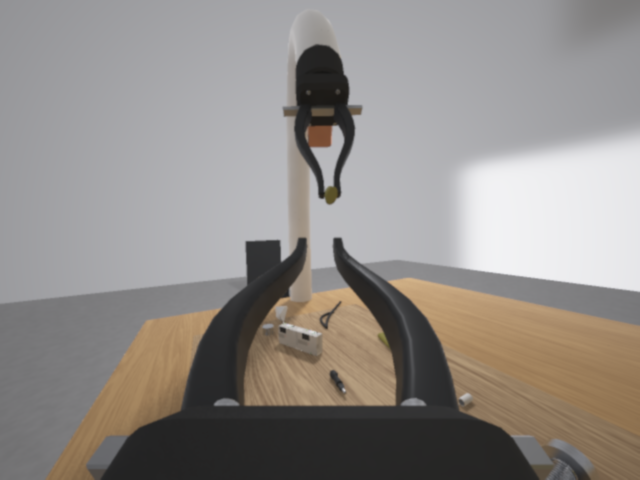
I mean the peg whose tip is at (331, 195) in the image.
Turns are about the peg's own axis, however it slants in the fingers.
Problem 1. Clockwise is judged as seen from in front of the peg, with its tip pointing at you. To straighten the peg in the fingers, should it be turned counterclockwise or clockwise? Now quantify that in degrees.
20 deg counterclockwise
